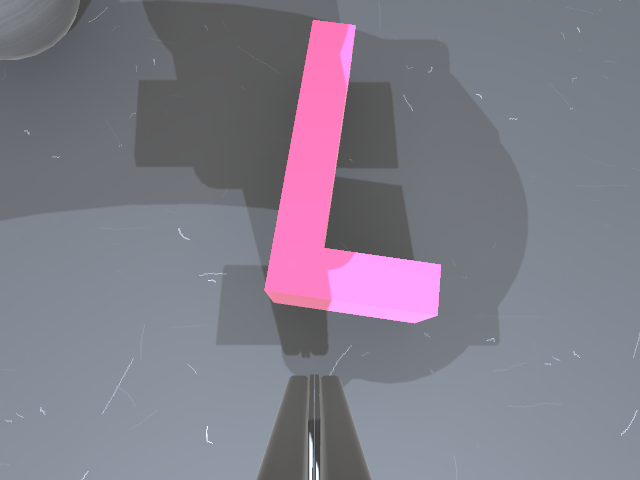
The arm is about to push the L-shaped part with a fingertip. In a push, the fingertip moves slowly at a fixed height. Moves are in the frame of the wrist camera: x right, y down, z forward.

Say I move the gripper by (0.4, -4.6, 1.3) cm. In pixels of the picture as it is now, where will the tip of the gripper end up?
(326, 247)

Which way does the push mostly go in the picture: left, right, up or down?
up

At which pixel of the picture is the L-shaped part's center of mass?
(329, 196)

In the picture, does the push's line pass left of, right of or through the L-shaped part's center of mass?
Through it

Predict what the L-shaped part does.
It slides along with almost no turn.
